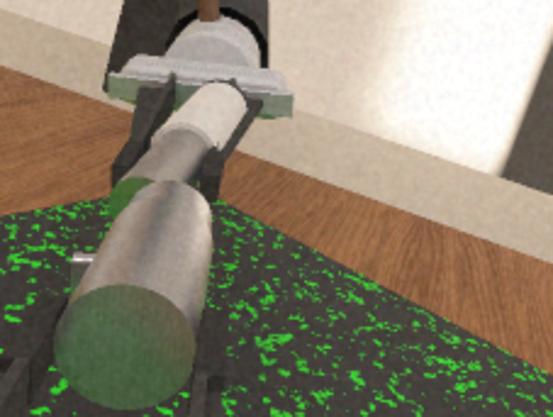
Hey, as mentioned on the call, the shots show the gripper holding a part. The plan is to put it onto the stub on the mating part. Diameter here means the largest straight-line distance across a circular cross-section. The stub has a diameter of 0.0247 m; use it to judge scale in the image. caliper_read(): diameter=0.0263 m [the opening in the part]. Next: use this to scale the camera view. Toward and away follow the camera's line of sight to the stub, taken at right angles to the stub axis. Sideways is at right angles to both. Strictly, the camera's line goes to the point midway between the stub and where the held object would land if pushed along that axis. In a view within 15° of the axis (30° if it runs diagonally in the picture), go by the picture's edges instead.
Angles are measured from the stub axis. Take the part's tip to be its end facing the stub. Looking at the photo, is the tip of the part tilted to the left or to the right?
To the left.

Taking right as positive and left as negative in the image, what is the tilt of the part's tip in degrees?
-6°

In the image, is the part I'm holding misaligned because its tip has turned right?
No

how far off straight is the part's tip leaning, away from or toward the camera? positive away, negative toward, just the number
+8°

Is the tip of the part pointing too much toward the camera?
No

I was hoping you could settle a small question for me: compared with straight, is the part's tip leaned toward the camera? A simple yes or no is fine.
No

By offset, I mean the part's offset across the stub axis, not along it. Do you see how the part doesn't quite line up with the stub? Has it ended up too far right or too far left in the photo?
It's ended up too far right.
